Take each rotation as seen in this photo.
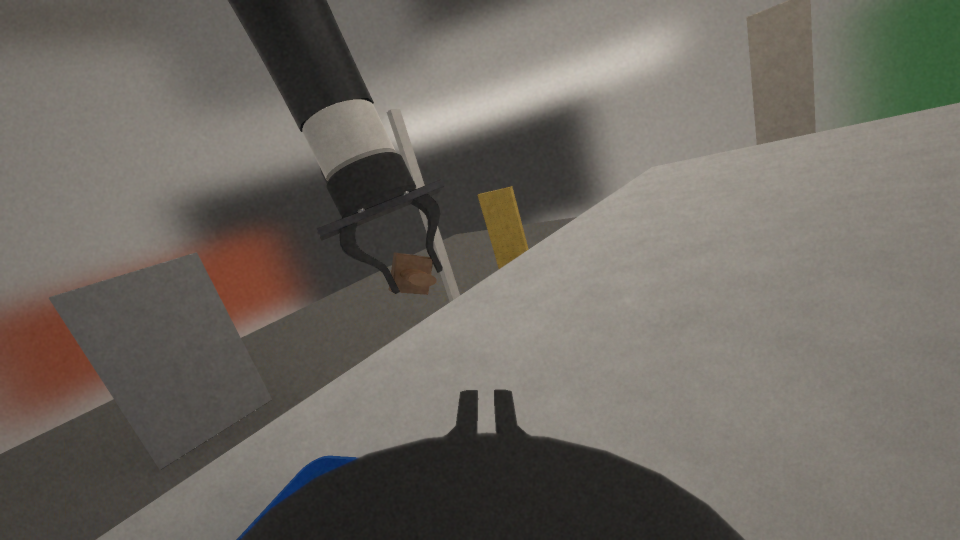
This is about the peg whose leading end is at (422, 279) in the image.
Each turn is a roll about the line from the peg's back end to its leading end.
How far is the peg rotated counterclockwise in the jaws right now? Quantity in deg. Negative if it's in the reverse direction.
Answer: -32
